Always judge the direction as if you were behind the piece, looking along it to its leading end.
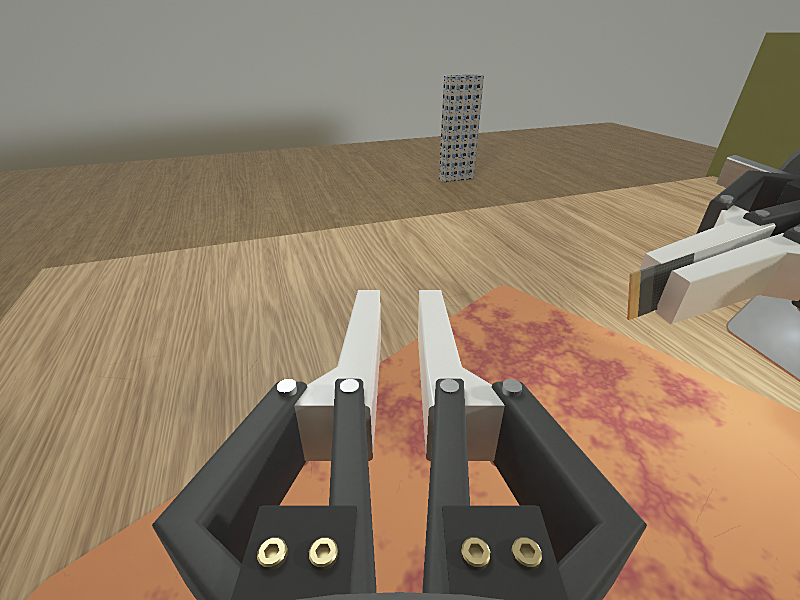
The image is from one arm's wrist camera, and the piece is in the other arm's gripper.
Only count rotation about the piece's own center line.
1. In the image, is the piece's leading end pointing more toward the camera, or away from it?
toward
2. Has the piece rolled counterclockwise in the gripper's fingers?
no
